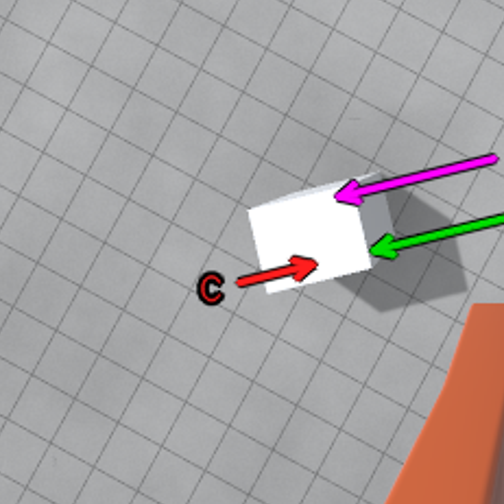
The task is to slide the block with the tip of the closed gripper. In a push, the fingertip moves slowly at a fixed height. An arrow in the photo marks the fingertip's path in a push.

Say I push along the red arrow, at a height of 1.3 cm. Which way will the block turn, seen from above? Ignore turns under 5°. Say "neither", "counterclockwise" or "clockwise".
counterclockwise

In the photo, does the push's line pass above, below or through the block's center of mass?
Below it

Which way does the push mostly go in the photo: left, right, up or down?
right

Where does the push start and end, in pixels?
From (239, 282) to (312, 264)
